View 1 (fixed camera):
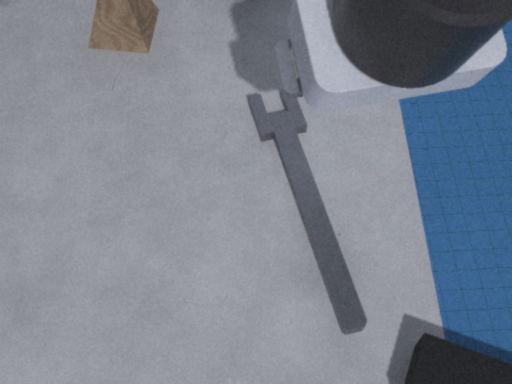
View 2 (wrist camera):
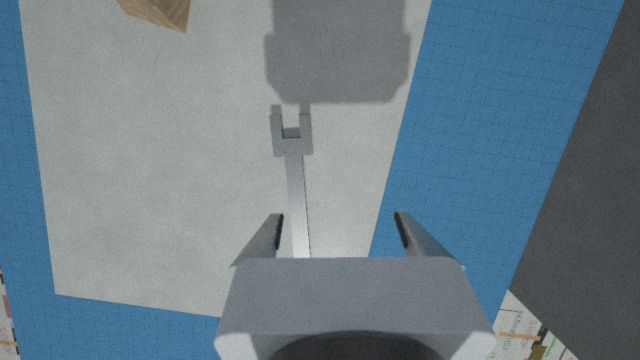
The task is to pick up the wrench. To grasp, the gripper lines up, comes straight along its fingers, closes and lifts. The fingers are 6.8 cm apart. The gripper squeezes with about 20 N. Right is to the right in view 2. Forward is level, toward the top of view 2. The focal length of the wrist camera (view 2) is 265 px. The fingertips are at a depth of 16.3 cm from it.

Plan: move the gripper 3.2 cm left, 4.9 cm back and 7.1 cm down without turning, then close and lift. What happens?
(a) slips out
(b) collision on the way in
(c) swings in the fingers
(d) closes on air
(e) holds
e

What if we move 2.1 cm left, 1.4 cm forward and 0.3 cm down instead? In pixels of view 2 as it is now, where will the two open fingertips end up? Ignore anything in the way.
(250, 191) and (360, 190)

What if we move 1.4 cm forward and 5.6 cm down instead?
(292, 171) and (377, 170)

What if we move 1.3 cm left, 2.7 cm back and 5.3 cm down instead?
(278, 219) and (359, 219)

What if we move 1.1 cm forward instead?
(283, 198) and (395, 197)
